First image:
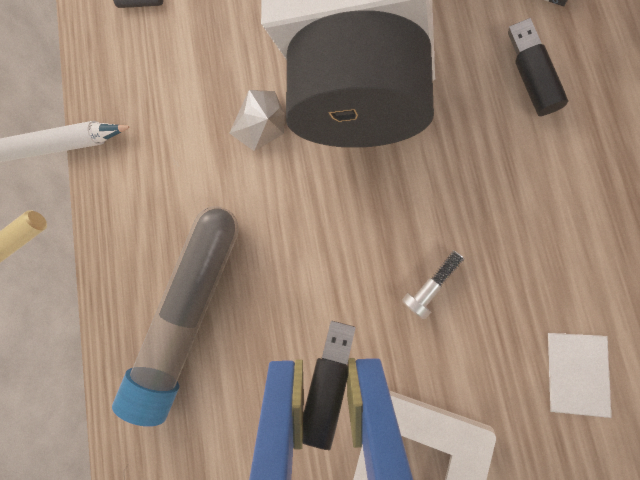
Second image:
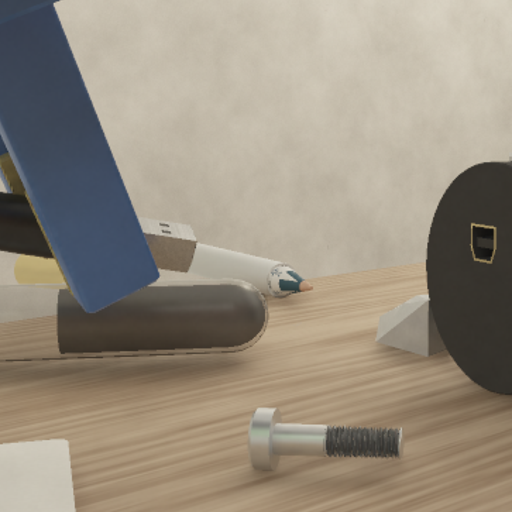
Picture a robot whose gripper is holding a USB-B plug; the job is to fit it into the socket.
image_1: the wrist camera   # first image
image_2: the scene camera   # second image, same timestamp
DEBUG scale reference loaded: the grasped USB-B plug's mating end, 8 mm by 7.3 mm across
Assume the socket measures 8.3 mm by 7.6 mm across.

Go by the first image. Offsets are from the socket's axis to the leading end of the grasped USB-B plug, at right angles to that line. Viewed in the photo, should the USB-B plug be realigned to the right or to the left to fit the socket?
Right

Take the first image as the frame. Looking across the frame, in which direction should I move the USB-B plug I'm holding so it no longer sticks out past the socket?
To the right.

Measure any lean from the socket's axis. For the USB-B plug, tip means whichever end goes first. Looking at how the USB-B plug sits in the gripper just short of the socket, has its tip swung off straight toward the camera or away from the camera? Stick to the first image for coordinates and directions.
Its tip has swung 8.7° away from the camera.

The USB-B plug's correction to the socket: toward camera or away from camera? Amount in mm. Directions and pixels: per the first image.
Away from camera, 3 mm.

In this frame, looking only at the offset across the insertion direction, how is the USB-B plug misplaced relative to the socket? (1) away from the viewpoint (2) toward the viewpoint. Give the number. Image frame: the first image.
2

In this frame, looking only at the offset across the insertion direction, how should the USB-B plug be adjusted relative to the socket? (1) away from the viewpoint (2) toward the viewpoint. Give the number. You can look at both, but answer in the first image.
1

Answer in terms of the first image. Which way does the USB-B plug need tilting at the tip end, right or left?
Left

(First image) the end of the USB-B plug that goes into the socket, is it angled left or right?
right
